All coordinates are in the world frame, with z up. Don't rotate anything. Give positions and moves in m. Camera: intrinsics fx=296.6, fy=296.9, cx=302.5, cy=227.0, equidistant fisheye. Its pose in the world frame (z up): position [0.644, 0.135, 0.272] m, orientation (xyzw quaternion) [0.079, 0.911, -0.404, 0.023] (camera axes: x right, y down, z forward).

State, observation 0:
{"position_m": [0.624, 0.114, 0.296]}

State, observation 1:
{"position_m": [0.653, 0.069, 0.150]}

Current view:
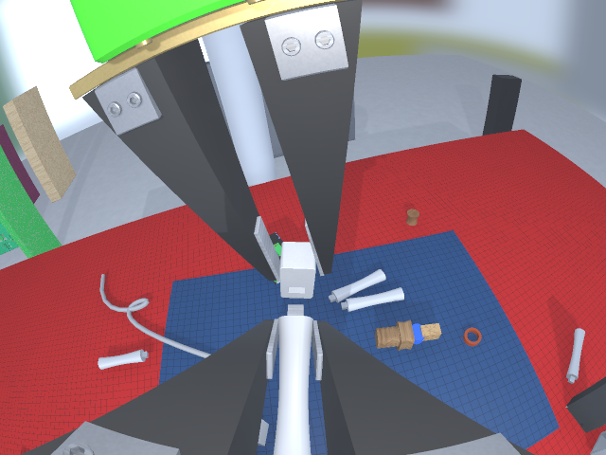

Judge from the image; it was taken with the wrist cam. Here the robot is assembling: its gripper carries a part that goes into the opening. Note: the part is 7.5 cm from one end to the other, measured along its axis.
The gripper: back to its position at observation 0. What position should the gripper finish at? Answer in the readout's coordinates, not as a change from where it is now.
[0.624, 0.114, 0.296]
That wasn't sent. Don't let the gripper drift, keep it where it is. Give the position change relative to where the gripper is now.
[0.000, 0.000, 0.000]
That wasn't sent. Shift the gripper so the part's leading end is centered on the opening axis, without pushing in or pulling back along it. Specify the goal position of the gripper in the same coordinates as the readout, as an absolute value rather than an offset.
[0.653, 0.069, 0.150]
